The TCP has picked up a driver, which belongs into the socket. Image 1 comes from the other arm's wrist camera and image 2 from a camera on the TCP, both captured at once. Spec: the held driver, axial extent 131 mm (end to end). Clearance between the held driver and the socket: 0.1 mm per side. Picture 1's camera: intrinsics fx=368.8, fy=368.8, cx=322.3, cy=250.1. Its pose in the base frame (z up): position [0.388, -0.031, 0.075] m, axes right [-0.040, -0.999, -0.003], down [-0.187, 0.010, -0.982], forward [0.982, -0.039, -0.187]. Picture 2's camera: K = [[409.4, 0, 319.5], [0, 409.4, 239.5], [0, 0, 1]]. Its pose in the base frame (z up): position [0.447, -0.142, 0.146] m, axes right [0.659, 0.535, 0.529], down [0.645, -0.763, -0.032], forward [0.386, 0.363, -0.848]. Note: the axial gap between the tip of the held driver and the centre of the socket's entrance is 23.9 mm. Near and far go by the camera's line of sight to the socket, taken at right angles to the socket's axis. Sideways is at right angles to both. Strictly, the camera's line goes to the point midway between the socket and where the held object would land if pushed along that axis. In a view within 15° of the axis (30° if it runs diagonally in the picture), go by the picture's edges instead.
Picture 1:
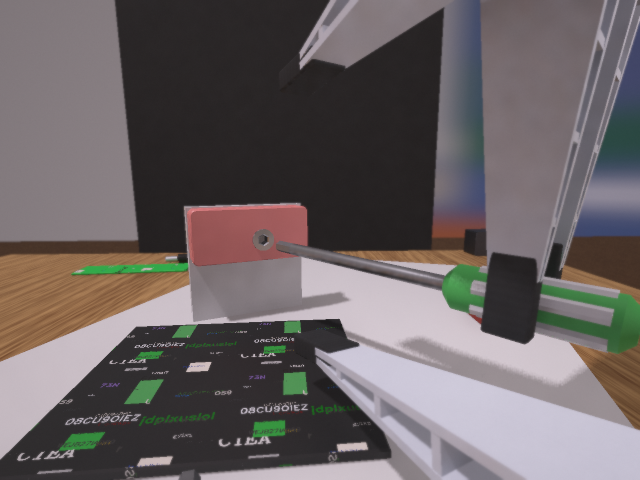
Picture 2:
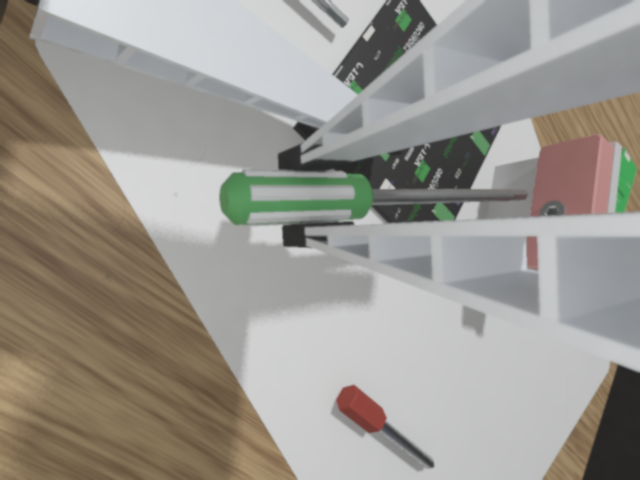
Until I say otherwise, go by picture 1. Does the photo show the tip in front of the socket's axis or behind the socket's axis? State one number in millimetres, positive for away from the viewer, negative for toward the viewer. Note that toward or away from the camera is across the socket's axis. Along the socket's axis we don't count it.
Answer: 0.0
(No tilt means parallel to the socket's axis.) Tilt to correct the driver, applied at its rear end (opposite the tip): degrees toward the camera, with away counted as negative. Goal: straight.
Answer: 19°
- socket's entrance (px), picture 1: x=263, y=240
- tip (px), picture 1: x=279, y=245
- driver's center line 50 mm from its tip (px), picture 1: x=363, y=265
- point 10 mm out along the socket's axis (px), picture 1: x=269, y=242
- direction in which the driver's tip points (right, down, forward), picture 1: [-0.72, -0.15, 0.68]
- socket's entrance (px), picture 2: x=551, y=212
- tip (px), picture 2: x=522, y=194
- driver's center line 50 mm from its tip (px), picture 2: x=439, y=195
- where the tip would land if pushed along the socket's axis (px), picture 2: x=552, y=212
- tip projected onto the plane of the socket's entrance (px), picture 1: x=264, y=238
